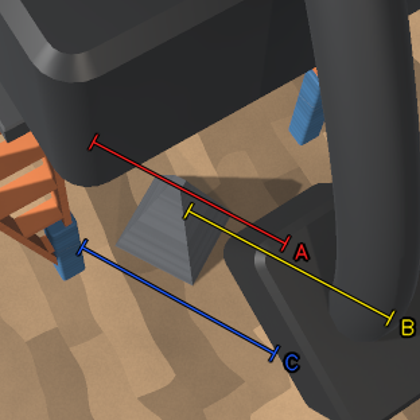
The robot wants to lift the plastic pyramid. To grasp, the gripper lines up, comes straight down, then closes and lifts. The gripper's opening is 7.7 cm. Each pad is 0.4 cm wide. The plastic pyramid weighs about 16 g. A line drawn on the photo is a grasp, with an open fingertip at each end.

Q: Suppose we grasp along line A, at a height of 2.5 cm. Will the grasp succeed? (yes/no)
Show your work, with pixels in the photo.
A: Open fingertips: (93, 142) and (285, 243)
Way in: clear.
The fingers overlap it by 1.4 cm from their tips.
Width at the pads: 1.5 cm
Once gripped, the pads press on it about 15° from head-on.
Weight: about 16 g
Center of mass: (174, 216), 0.6 cm horizontally from the middle of where it's gripped
The pads can hold that.
Answer: yes
